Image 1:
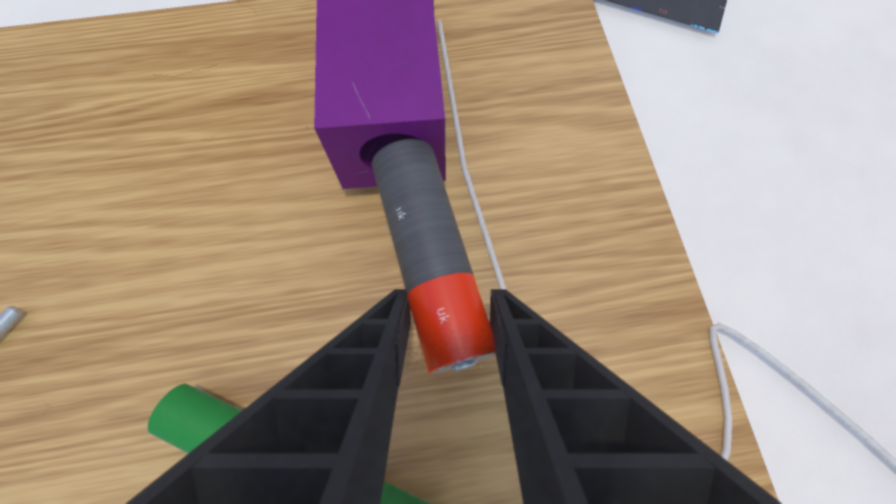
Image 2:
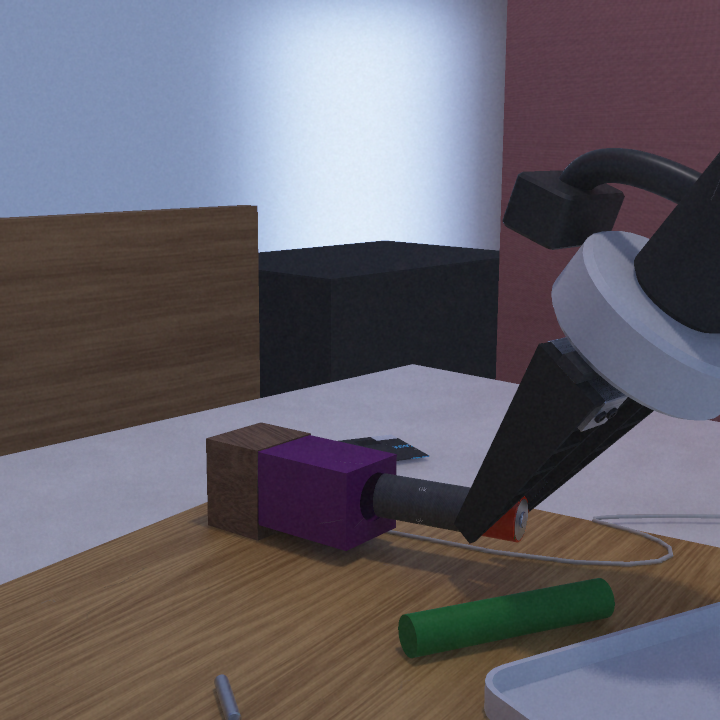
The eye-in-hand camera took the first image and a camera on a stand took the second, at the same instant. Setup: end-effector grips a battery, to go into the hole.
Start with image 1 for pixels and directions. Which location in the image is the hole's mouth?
(395, 154)
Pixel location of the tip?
(402, 158)
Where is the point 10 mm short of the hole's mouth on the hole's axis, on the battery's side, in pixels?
(396, 180)
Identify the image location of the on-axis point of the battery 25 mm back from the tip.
(422, 223)
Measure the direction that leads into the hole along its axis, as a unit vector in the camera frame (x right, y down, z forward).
[-0.09, -0.93, 0.35]
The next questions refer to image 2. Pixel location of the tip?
(381, 495)
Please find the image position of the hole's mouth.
(375, 497)
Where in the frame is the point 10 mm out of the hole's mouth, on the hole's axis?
(392, 501)
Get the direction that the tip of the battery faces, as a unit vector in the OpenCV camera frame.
[-0.89, -0.10, 0.44]
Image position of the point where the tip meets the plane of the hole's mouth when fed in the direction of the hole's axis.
(378, 494)
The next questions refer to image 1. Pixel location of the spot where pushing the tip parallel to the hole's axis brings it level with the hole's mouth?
(402, 152)
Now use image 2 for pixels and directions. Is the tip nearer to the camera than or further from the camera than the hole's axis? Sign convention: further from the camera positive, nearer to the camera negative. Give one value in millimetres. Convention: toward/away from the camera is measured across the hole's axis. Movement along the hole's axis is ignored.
2.0
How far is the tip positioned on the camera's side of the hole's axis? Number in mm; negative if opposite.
-2.0
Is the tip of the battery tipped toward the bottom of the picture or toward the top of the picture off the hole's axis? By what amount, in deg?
4 deg down
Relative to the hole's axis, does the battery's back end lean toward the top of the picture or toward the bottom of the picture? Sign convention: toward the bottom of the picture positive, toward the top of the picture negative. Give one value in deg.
-4
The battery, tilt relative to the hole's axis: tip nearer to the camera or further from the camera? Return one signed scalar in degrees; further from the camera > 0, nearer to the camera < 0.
-11
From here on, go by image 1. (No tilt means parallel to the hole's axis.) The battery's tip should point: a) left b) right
b
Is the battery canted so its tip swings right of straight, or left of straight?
Left
